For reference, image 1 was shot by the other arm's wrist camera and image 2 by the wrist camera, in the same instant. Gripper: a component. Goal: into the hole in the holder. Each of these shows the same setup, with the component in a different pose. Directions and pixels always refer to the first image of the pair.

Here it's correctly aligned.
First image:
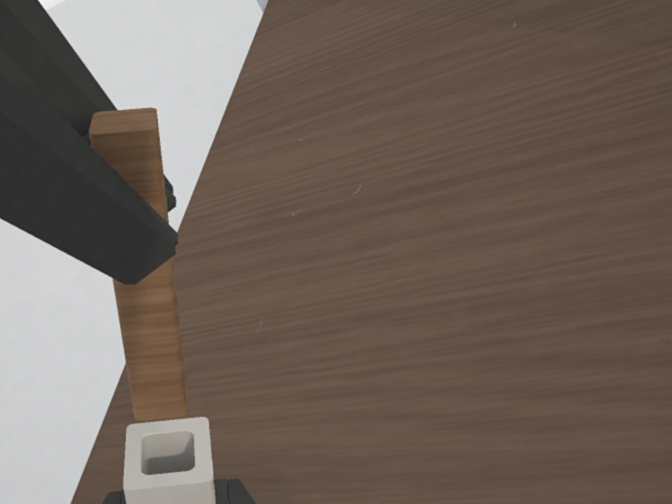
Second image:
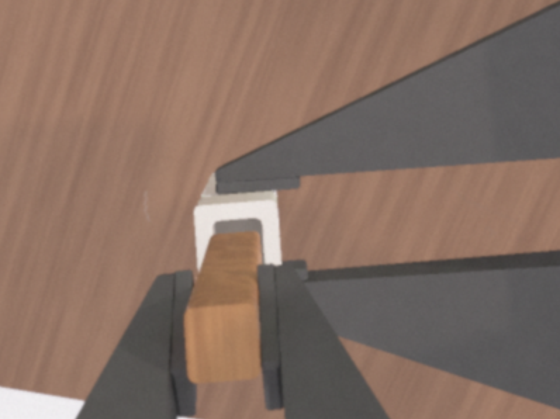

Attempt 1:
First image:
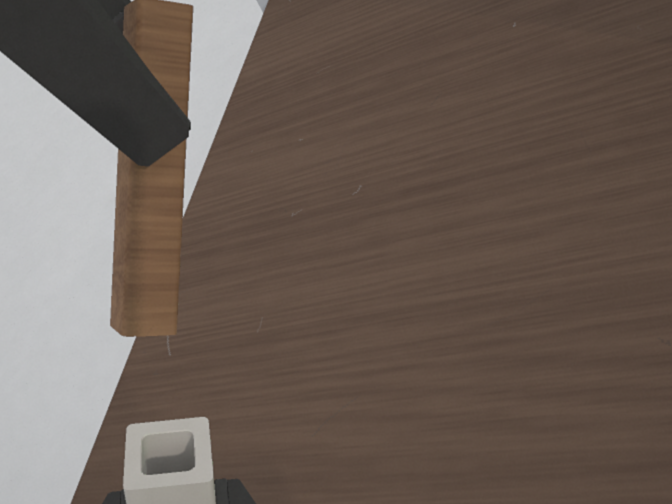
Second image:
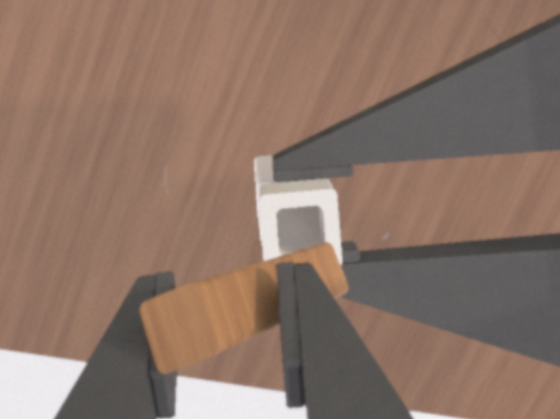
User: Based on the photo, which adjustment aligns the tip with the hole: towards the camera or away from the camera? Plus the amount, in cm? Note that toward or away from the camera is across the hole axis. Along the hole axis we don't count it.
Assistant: Away, 0.06 cm
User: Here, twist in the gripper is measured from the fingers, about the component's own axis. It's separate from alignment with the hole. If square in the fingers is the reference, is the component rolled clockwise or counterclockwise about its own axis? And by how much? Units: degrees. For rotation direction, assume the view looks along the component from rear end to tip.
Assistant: Counterclockwise, 17°
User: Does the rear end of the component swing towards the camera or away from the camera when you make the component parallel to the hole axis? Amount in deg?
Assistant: Towards, 24°
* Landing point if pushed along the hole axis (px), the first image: [160, 455]
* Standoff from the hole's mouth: 2.33 cm

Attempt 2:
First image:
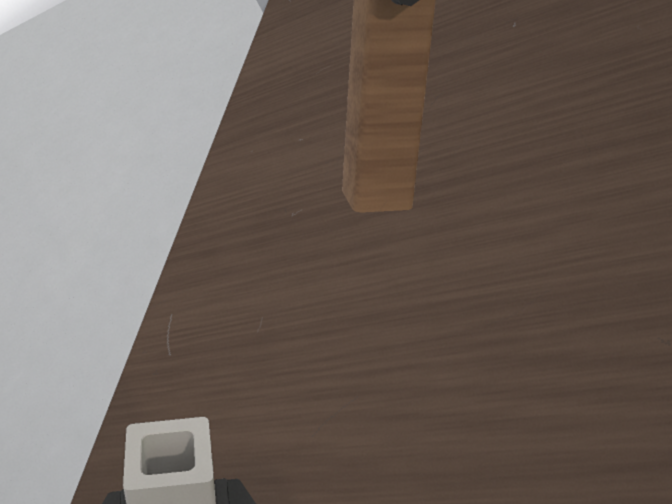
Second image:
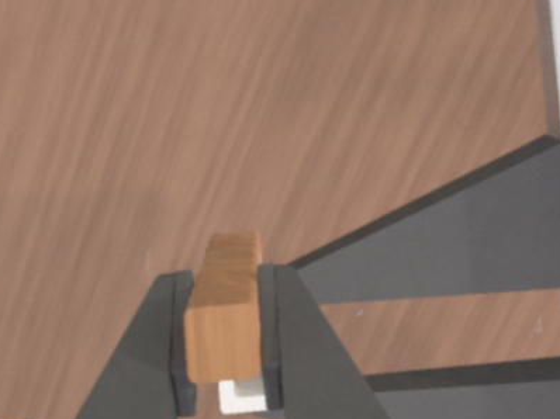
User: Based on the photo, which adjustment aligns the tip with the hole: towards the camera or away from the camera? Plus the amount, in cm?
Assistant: Towards, 0.42 cm
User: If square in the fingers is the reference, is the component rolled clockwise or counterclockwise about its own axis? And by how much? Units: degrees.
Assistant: 0°
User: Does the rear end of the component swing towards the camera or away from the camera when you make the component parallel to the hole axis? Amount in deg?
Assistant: Towards, 2°
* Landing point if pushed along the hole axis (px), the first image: [364, 425]
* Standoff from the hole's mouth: 3.87 cm

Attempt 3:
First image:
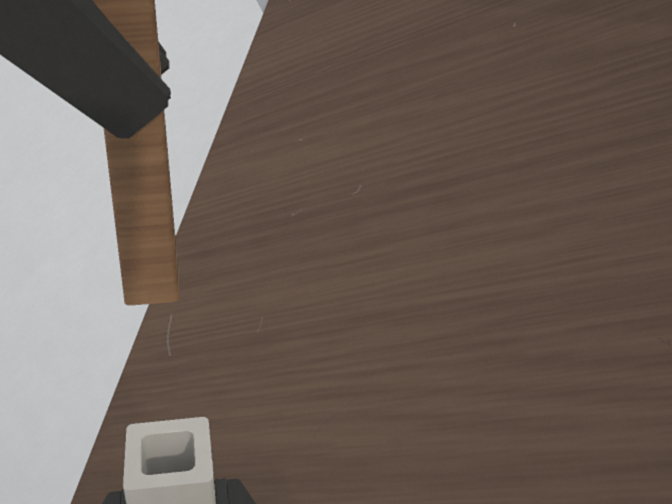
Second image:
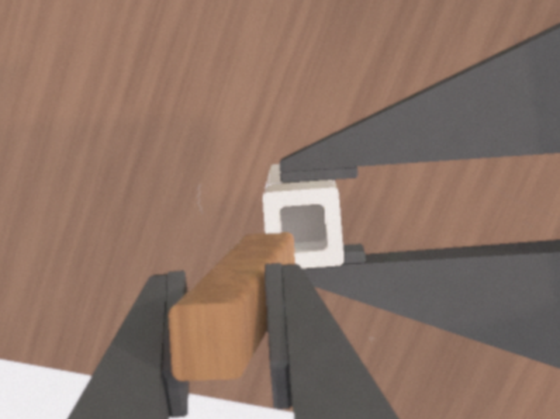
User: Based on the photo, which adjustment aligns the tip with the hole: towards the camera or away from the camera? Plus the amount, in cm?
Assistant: Towards, 0.49 cm
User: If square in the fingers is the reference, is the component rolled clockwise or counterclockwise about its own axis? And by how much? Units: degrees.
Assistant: 0°
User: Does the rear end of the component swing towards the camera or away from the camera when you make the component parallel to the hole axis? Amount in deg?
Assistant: Towards, 7°
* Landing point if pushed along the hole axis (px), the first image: [169, 427]
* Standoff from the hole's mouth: 2.54 cm
